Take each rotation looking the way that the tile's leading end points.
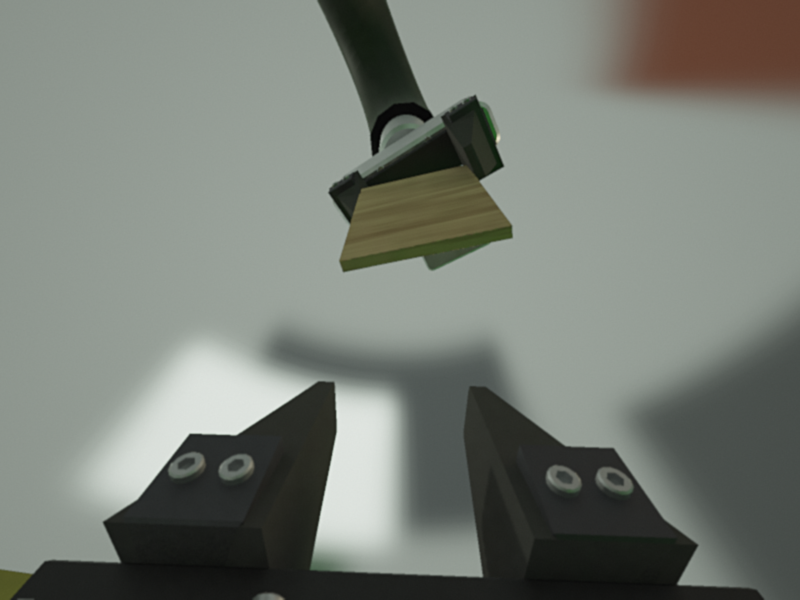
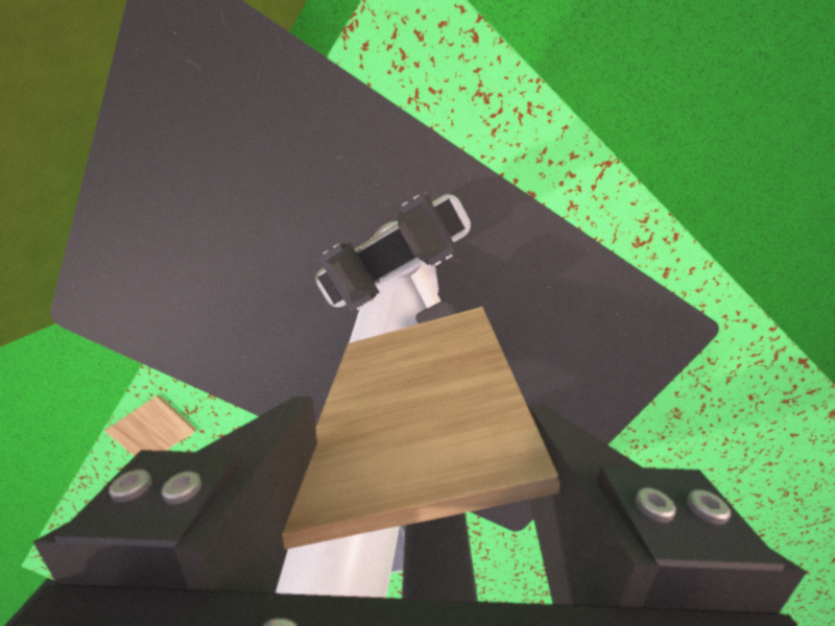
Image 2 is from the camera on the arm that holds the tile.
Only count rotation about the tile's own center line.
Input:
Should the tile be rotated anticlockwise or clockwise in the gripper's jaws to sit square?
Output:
Clockwise
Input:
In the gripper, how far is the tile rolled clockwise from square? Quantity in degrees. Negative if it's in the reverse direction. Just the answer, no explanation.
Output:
-18
